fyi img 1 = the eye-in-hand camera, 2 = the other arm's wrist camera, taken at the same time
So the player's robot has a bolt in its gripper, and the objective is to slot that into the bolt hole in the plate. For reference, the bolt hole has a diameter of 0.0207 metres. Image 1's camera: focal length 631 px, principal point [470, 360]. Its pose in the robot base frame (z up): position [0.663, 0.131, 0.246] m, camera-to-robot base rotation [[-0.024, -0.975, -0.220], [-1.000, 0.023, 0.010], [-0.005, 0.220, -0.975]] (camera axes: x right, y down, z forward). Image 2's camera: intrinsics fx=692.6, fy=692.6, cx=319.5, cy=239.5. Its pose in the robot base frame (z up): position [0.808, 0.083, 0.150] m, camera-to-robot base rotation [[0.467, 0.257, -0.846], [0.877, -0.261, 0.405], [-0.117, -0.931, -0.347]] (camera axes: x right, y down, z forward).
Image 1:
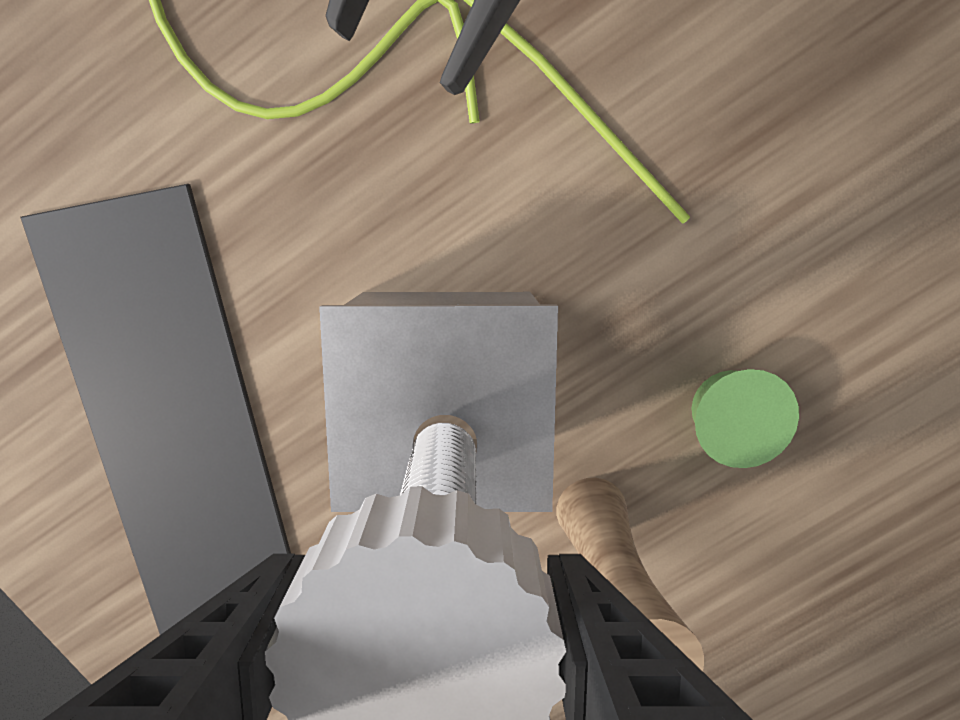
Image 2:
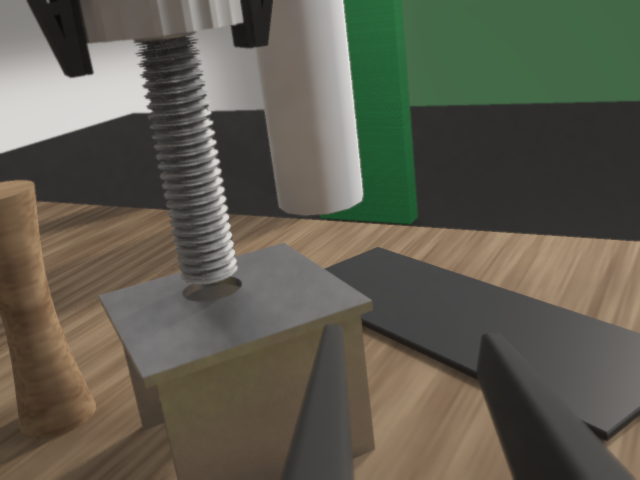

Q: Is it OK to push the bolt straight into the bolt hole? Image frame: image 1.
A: Yes. It's lined up and straight, so slide it straight in.
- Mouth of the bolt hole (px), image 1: [445, 445]
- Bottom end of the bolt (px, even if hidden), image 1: [444, 451]
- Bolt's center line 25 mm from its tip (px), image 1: [439, 485]
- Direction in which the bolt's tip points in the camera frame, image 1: [0.01, -0.22, 0.98]
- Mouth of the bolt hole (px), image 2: [212, 288]
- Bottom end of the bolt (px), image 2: [209, 273]
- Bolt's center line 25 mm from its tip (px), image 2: [196, 203]
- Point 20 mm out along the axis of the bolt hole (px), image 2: [202, 234]
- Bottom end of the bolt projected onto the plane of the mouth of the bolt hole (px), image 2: [212, 288]
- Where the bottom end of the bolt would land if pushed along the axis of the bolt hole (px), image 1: [444, 445]
